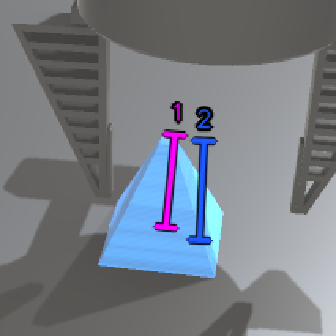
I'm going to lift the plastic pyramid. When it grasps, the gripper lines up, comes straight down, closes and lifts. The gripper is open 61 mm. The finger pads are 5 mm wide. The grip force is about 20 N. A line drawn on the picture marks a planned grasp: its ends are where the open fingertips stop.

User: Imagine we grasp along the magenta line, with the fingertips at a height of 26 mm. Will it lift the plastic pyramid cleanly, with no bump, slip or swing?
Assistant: Yes.
